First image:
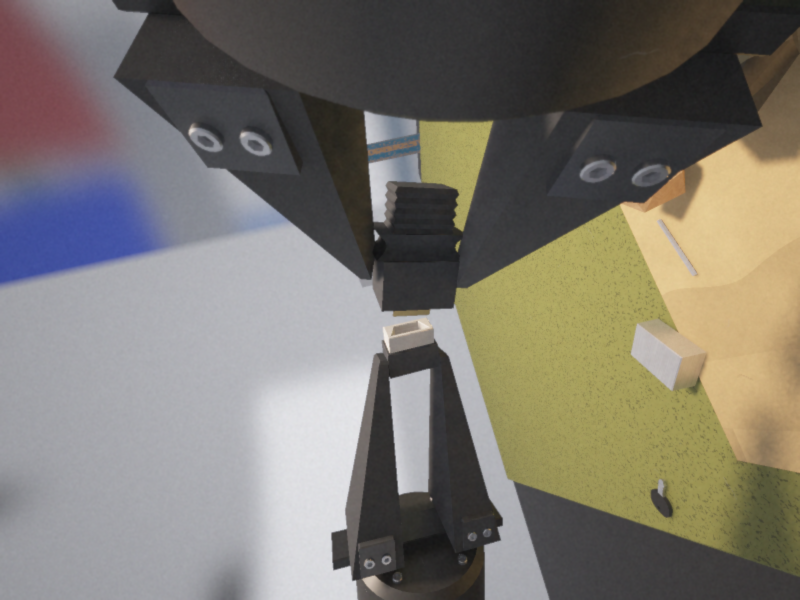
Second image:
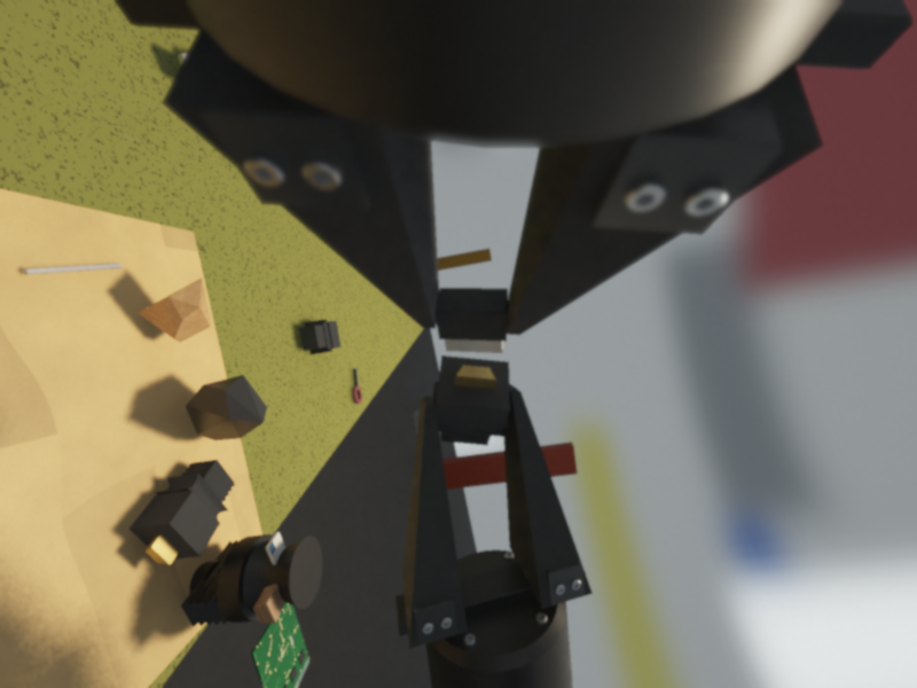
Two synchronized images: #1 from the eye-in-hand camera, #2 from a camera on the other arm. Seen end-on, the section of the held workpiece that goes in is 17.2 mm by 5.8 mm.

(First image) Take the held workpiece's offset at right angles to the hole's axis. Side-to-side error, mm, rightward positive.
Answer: 1.3 mm
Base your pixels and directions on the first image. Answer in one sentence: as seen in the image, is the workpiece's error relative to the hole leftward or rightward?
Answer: Its error is rightward.
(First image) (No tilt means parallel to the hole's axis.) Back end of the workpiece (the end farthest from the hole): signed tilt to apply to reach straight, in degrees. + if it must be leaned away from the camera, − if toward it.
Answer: -6°
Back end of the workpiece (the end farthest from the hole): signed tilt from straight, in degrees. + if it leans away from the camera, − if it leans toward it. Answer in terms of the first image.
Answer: 6°
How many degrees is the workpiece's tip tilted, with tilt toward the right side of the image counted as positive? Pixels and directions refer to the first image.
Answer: -8°
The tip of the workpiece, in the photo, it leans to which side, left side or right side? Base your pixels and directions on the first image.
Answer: left
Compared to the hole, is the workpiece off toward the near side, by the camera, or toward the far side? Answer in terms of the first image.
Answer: Toward the near side, 5.5 mm.
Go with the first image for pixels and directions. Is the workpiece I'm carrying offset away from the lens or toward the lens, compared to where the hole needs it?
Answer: It's offset toward the lens.
